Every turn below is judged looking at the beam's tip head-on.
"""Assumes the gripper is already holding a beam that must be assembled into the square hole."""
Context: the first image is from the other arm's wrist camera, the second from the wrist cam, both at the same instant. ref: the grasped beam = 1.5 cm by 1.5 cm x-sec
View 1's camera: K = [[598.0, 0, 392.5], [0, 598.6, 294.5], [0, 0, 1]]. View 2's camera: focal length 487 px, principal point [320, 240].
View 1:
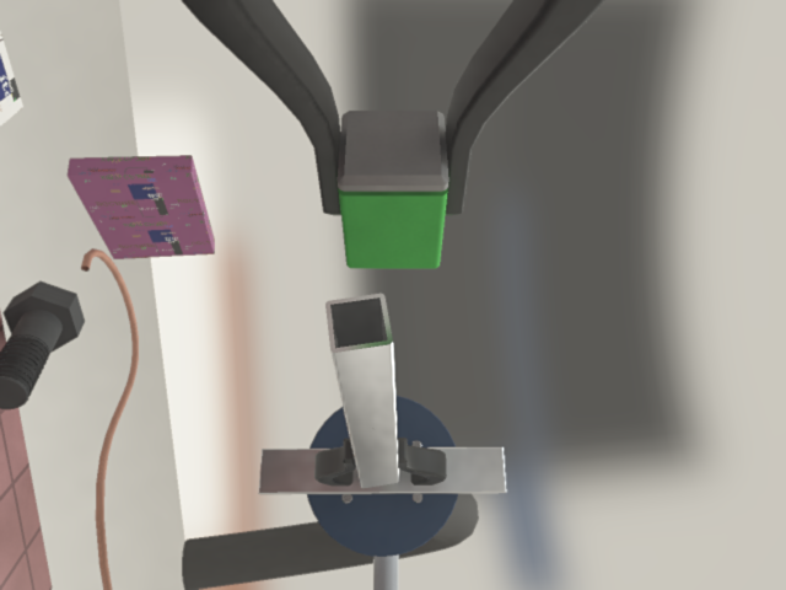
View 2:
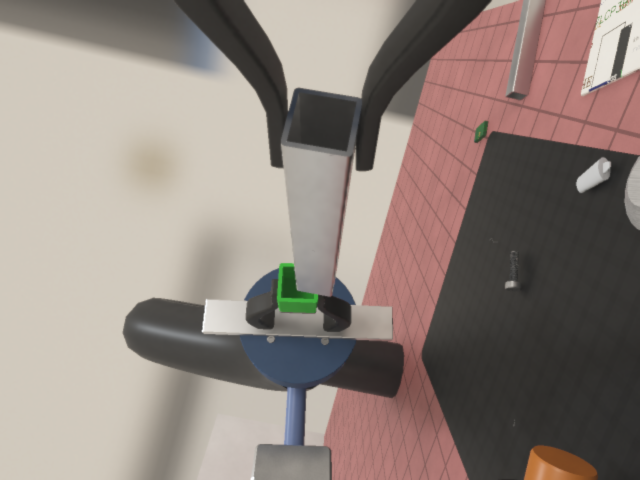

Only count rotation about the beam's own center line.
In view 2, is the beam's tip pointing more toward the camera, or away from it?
Away
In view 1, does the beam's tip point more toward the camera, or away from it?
Toward
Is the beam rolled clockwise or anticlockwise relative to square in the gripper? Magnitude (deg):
9° anticlockwise
